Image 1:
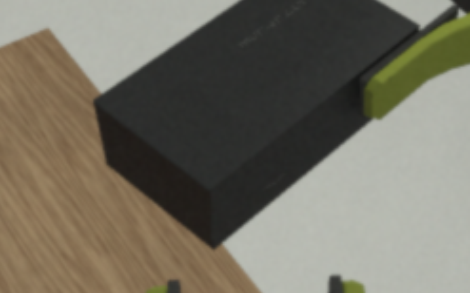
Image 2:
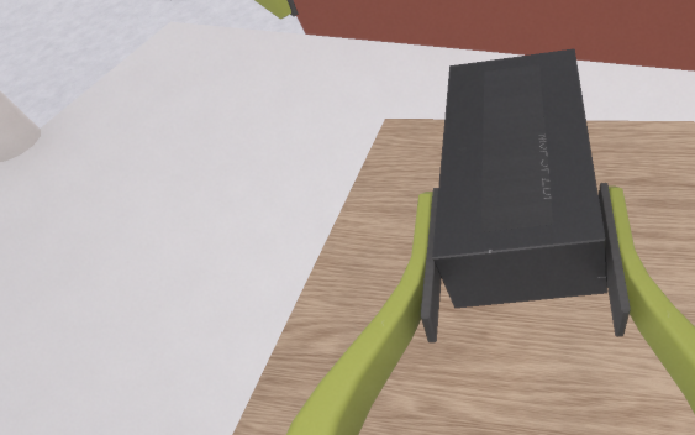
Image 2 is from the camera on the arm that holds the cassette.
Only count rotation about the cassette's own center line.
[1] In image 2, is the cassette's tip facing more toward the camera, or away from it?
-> Away
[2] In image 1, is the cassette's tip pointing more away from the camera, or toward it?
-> Toward
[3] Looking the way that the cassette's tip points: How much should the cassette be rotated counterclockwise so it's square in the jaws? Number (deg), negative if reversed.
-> -7
